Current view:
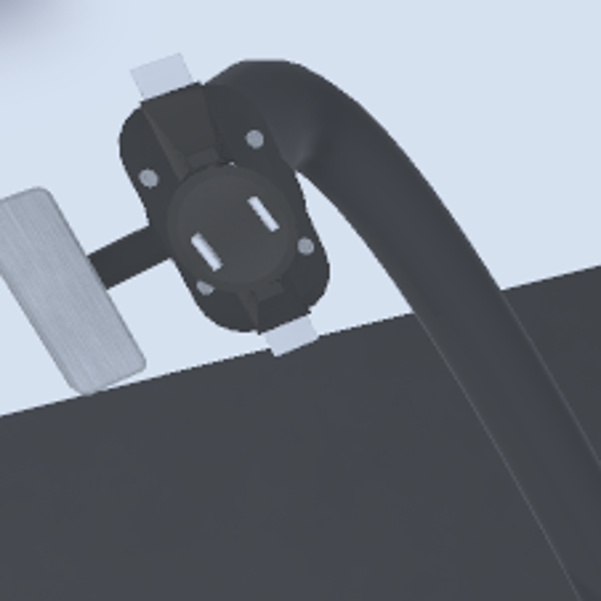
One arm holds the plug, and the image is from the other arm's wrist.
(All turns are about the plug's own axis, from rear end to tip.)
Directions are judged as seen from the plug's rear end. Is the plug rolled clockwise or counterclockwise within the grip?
Clockwise

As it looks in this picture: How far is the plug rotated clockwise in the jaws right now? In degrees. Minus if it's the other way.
-12.0

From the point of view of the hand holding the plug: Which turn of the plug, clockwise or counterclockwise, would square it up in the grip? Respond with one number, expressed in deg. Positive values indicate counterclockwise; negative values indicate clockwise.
12.0

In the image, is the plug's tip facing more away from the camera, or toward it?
Toward

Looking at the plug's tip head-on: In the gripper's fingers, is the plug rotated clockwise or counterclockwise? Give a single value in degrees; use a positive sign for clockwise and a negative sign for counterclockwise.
-12.0
